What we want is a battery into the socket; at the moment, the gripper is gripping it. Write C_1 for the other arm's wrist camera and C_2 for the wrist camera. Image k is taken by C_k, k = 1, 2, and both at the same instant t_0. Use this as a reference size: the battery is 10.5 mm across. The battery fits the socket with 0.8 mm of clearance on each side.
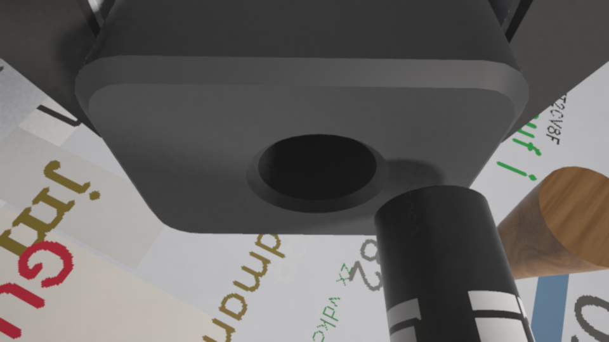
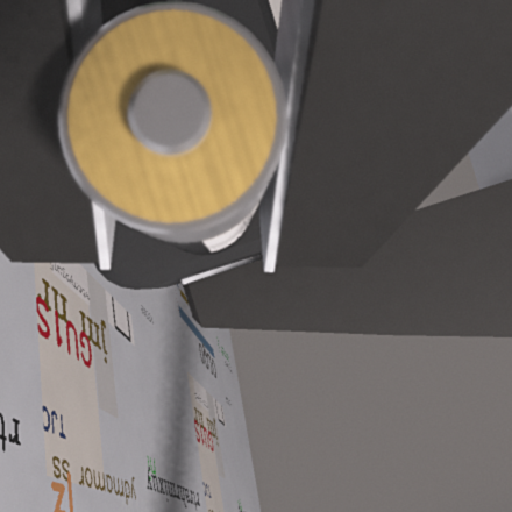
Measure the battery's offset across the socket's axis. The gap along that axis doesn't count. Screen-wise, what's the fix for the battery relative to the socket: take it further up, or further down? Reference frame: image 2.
Take it further up on the screen.
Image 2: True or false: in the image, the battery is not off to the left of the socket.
True
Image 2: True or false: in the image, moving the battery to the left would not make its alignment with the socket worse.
True
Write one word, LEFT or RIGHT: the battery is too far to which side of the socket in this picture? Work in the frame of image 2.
RIGHT
